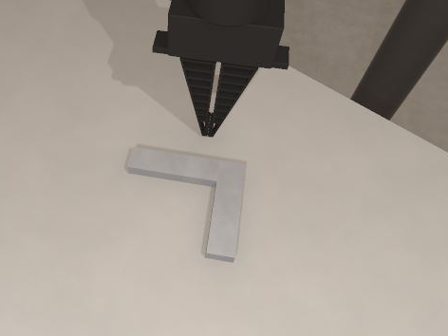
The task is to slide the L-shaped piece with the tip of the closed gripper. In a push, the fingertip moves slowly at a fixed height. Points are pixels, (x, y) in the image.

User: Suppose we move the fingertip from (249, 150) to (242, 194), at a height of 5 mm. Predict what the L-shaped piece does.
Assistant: It slides, and turns clockwise by about 25° (seen from above).

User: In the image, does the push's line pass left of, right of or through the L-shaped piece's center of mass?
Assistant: Right of it

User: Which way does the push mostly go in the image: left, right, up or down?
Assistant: down
